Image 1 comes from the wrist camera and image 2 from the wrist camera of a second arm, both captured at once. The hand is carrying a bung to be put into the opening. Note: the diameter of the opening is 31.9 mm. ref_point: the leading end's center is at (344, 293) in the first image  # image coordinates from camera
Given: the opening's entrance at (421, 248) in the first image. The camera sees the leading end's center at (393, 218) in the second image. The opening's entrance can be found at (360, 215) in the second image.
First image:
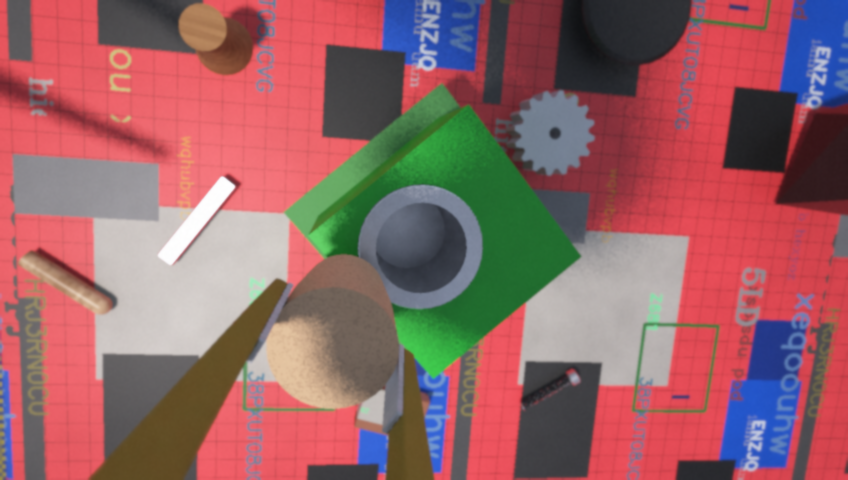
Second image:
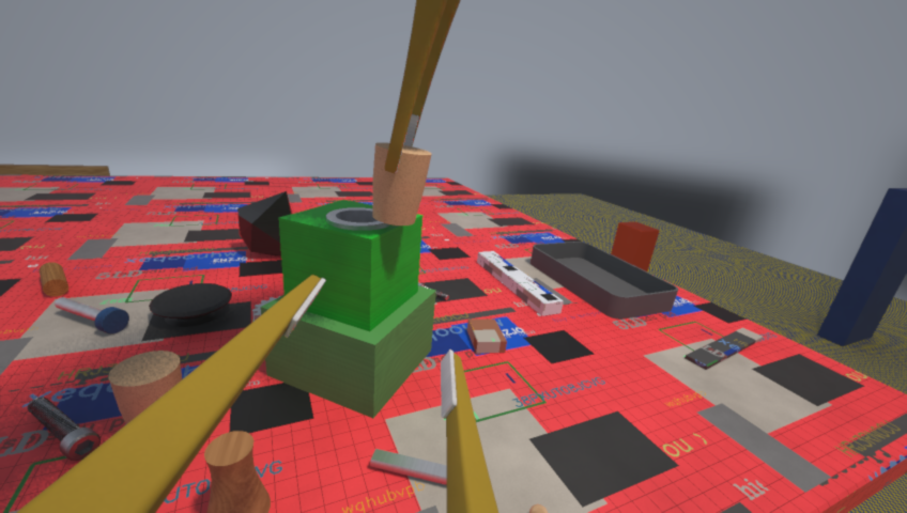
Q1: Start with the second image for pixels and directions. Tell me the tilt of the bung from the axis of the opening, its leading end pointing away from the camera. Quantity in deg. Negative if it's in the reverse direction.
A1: +1.4
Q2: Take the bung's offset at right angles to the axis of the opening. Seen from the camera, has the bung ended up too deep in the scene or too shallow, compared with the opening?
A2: Too shallow
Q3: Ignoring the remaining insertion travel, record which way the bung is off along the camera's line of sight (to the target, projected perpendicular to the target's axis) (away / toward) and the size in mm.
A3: Toward, 20.9 mm
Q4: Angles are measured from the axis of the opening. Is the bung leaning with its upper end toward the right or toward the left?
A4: Its upper end is leaning toward the right.
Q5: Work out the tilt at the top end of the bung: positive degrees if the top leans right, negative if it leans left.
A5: +5.6°
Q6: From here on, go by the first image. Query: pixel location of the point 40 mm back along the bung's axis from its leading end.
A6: (334, 343)
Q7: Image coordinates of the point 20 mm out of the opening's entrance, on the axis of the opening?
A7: (430, 259)
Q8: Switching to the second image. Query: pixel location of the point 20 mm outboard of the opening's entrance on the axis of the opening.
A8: (360, 186)
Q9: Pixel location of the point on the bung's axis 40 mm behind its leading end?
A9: (402, 154)
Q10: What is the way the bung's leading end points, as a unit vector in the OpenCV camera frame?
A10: [-0.18, 0.91, 0.37]
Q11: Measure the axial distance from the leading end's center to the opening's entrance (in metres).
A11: 0.0052 m
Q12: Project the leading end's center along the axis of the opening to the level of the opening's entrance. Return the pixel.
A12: (393, 226)
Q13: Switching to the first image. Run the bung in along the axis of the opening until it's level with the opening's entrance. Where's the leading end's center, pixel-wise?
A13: (344, 289)
